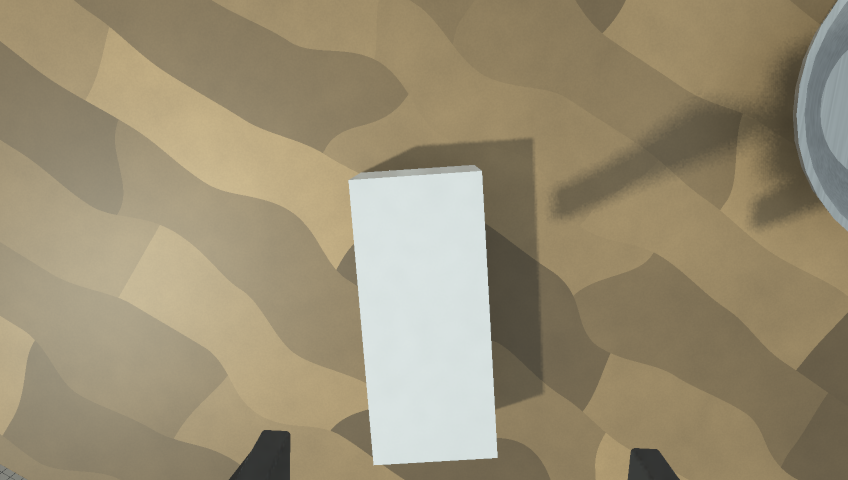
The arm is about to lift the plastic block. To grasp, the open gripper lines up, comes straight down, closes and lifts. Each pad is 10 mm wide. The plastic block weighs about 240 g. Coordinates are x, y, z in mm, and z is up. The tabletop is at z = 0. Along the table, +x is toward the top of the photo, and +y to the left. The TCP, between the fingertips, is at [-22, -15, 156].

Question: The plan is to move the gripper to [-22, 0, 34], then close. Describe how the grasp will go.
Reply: It's held firmly, and lifts cleanly.

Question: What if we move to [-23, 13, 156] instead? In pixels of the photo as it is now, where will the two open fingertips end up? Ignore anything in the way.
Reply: [168, 458] and [504, 475]

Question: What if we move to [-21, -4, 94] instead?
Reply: [296, 356] and [534, 368]
